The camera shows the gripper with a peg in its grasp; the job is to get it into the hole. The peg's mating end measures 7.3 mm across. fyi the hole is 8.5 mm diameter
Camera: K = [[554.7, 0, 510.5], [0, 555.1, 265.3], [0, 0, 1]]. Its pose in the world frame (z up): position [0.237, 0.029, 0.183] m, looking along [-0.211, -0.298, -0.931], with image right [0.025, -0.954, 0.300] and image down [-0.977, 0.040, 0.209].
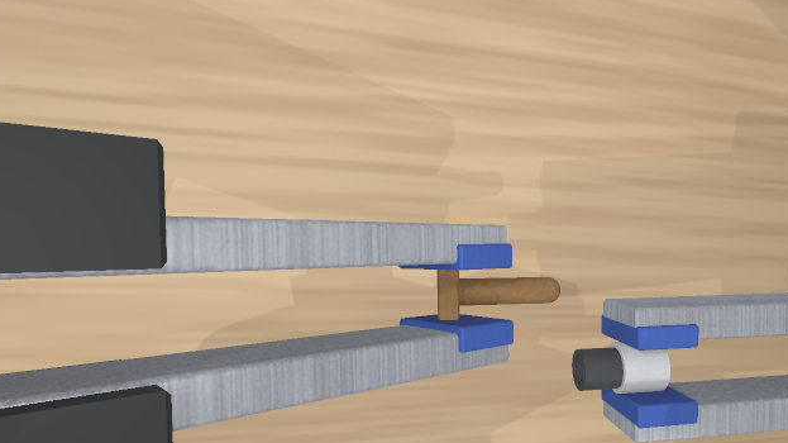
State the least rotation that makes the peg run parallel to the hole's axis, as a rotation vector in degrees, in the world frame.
[4, 0, -1]
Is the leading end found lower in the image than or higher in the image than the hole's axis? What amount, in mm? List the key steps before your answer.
Leading end at (560, 289), hole at (578, 369)
Gap along the axis ≈ 4.3 mm
Pushed straight in, it lands at (574, 289)
Its miss has a component of 80.7 px toward the top of the picture
Scale that way ≈ 3.63 px/mm
Offset = 80.7 / 3.63 = 22.2 mm
=> higher, 22.2 mm
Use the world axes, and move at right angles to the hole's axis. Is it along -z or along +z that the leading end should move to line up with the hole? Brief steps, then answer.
Move toward the bottom of the picture ≈ 22.2 mm, along [-0.94, 0.03, 0.33]
Move to the far side ≈ 0.9 mm, along [-0.33, -0.09, -0.94]
z: 22.2 × 0.33 + 0.9 × -0.94 = 6.5 mm
=> +z
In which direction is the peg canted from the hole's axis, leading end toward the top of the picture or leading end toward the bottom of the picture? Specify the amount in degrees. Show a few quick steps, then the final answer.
Leading end at (560, 289)
30 mm back along its center line: (451, 292)
If it were straight, that would be at (452, 293)
The difference has a component of 1.3 px toward the top of the picture
At about 3.72 px/mm, that's 1.3 / 3.72 = 0.3 mm
Its tail end leans asin(0.3 / 30) = 1° that way, so its leading end points toward the bottom of the picture
=> down, 1 degree
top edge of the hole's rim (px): (577, 354)
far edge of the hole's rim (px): (573, 369)
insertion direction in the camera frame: [0.98, -0.02, 0.21]
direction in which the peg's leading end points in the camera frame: [0.99, -0.02, 0.14]
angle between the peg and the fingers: 36 degrees
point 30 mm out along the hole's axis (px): (470, 376)
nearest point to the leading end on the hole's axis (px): (563, 370)
